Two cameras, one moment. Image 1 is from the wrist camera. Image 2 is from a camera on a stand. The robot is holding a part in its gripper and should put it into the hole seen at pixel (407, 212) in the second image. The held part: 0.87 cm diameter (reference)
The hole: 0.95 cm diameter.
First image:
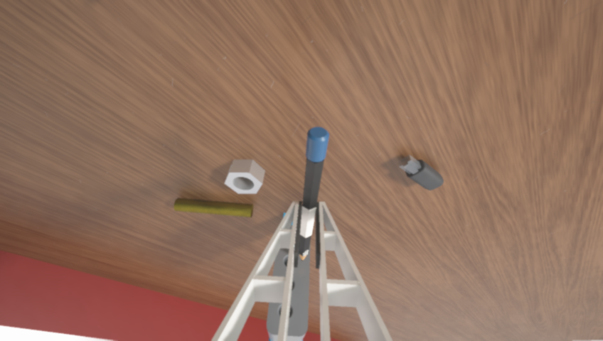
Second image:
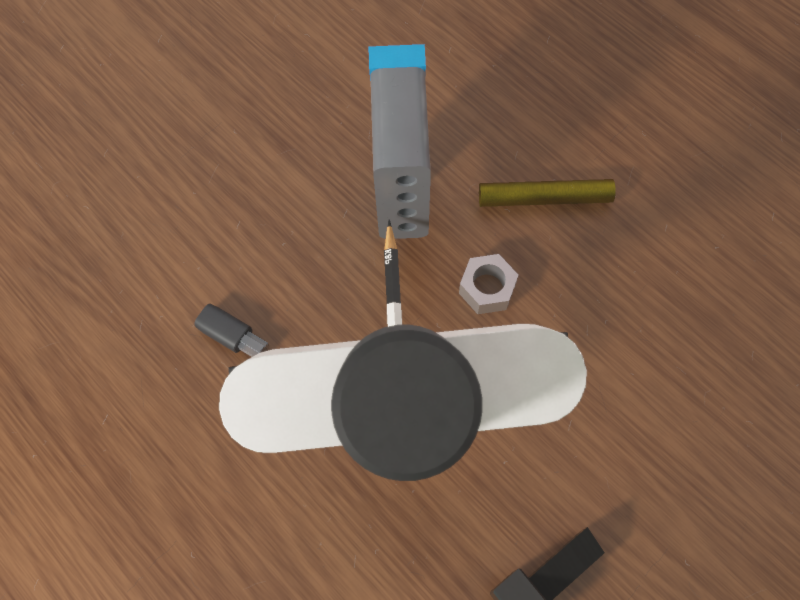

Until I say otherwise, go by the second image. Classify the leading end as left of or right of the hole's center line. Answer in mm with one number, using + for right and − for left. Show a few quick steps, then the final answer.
Leading end at (389, 219), hole at (407, 212)
Gap along the axis ≈ 3.9 mm
Pushed straight in, it lands at (388, 213)
Its miss has a component of 18.1 px left
Scale that way ≈ 1.78 px/mm
Offset = 18.1 / 1.78 = 10.2 mm
Final answer: -10.2
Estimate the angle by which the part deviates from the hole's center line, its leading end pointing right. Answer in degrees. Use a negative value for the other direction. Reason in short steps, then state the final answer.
Leading end at (389, 219)
50 mm back along its center line: (393, 303)
If it were straight, that would be at (392, 303)
The difference has a component of 1.6 px right
At about 1.86 px/mm, that's 1.6 / 1.86 = 0.9 mm
Its back end leans asin(0.9 / 50) = 1° that way, so its leading end points left
Final answer: -1
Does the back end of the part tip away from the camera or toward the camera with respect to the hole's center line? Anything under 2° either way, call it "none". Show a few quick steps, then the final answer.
If it were straight, the part would be seen about 64° from end-on
It's seen about 63° from end-on
Its back end leans 64 - 63 = 1° toward the camera, so its leading end points away from the camera
Final answer: none
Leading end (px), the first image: (302, 260)
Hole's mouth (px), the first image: (289, 261)
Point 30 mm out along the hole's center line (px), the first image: (290, 246)
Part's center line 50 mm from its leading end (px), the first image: (305, 232)
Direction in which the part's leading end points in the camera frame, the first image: [-0.05, 0.66, 0.75]
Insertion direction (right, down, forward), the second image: [-0.04, -0.93, 0.36]
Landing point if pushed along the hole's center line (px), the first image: (301, 262)
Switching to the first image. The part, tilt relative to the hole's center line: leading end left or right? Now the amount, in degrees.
Right, 1°
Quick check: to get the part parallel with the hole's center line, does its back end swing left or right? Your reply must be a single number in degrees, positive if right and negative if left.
1
